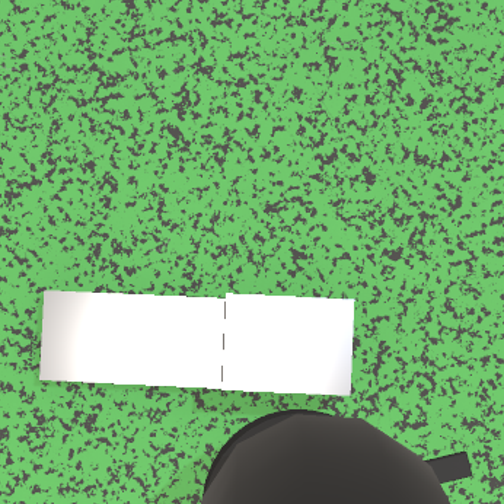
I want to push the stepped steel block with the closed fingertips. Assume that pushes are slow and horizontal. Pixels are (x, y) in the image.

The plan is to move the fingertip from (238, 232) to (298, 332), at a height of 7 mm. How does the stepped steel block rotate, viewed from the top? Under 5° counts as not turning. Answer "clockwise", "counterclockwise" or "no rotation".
clockwise
